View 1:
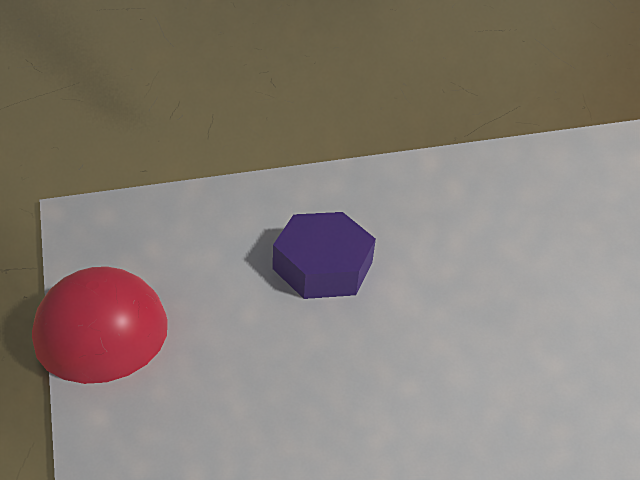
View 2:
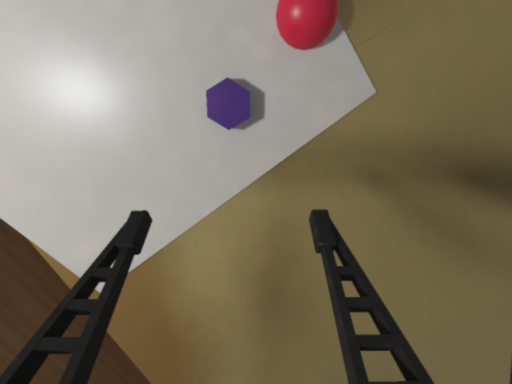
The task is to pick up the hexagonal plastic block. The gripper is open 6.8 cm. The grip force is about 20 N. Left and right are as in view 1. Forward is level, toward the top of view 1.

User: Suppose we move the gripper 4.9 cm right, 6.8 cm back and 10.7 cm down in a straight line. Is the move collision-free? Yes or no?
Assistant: Yes
